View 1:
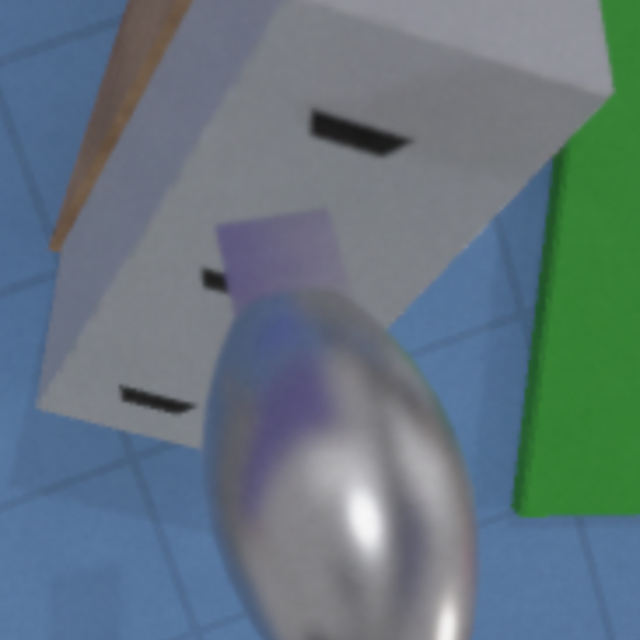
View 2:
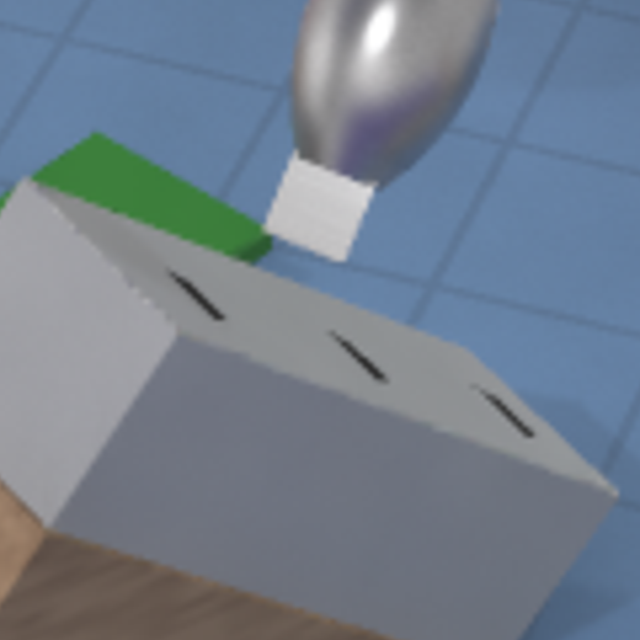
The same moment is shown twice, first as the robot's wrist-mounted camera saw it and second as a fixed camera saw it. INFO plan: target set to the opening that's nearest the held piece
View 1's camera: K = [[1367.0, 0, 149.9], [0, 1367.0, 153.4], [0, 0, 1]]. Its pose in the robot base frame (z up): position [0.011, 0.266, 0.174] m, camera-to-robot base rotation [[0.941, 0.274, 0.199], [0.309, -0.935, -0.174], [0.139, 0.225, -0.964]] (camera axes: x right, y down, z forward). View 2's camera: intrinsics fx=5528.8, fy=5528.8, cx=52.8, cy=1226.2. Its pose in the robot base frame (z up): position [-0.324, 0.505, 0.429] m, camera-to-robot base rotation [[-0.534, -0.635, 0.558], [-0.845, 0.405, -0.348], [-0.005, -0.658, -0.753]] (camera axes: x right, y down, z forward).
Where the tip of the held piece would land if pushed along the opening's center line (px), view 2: (247, 338)
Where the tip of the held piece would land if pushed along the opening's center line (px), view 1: (274, 124)
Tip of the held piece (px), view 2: (308, 249)
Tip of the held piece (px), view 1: (269, 225)

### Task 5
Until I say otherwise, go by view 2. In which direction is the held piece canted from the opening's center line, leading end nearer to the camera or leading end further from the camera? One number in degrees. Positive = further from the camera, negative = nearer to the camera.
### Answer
-11

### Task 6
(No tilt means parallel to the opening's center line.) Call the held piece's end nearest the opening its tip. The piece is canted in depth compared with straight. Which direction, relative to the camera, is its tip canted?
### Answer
Toward the camera
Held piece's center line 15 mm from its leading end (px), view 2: (363, 111)
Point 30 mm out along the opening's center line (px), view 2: (360, 56)
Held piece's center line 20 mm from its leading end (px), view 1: (326, 447)
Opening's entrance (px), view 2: (200, 297)
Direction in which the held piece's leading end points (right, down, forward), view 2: [-0.37, 0.91, 0.19]
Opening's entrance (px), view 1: (355, 136)

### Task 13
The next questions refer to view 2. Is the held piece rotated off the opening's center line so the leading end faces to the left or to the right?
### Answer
Right

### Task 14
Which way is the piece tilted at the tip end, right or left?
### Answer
Right

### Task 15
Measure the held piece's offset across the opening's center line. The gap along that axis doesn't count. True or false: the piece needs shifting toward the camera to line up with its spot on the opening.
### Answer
False

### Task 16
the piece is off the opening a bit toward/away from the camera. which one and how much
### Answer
toward, 3.5 mm
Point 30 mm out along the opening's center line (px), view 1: (356, 437)

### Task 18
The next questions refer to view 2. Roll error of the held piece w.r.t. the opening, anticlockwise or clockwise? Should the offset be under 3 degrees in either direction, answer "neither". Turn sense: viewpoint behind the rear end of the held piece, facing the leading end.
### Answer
Anticlockwise
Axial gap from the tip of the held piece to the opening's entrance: 11.3 mm
